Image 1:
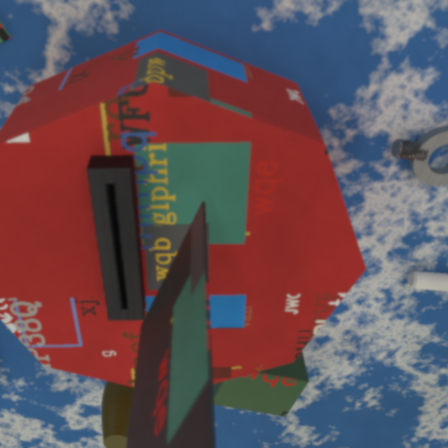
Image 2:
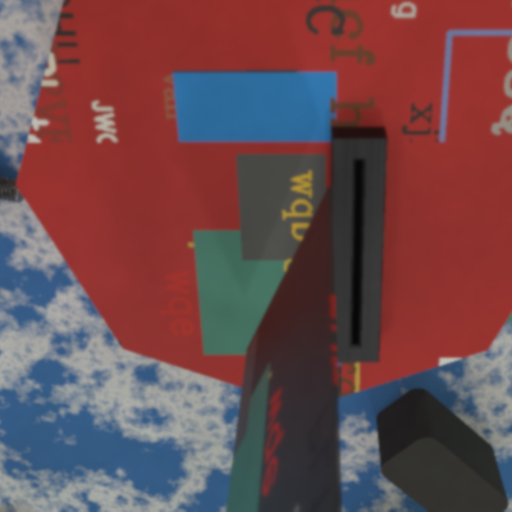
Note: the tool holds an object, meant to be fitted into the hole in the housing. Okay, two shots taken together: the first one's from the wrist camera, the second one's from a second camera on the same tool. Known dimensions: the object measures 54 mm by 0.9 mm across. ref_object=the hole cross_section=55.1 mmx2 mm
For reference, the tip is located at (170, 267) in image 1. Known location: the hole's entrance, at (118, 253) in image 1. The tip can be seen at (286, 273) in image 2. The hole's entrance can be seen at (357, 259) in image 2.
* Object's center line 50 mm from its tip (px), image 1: (163, 401)
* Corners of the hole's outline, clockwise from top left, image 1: (107, 185), (113, 185), (127, 309), (121, 310)
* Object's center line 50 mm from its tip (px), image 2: (274, 450)
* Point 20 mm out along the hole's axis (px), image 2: (361, 307)
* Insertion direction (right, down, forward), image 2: [0.01, -0.38, 0.92]
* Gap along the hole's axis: 7 mm
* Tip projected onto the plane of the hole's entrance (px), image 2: (287, 258)
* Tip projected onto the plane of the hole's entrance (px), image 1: (171, 253)
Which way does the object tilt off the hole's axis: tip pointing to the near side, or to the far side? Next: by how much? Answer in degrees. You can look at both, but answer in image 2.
Near side, 5°
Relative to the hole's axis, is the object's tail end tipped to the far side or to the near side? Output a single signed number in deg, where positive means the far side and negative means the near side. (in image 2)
5
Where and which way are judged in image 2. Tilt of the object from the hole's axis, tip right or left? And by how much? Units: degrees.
0°
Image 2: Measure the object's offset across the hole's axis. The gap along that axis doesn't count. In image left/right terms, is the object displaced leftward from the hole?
Yes
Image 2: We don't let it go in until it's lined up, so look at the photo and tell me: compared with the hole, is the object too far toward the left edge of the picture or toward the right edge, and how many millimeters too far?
Toward the left edge, 18 mm
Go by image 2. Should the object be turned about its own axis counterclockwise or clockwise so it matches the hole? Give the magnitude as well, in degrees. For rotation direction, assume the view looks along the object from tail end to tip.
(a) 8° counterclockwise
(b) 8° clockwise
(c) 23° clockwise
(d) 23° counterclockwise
d
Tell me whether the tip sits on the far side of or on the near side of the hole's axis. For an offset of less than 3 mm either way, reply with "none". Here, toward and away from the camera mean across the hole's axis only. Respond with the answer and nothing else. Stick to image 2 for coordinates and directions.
none
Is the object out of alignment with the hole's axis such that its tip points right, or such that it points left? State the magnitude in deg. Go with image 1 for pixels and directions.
Right, 1°
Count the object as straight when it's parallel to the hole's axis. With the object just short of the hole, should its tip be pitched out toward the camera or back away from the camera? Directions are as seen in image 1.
Out toward the camera
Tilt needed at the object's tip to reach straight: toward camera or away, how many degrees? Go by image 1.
Toward, 5°
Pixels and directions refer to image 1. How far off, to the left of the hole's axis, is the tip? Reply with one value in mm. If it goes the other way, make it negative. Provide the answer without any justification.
-18
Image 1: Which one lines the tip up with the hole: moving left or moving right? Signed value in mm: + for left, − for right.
18
